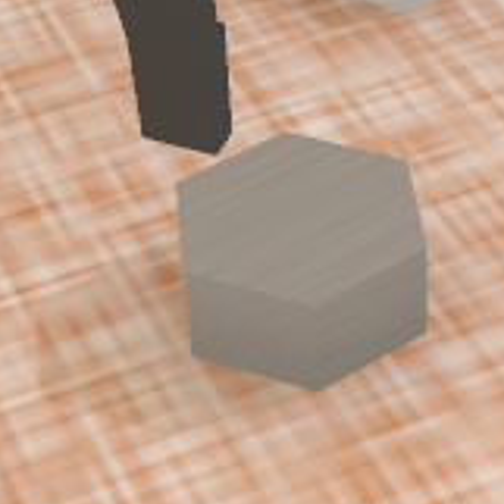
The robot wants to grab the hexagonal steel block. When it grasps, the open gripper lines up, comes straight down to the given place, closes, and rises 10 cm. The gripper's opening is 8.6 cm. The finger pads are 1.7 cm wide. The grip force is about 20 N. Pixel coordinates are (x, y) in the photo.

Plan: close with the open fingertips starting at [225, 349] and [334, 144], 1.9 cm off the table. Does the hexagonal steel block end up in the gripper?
Yes
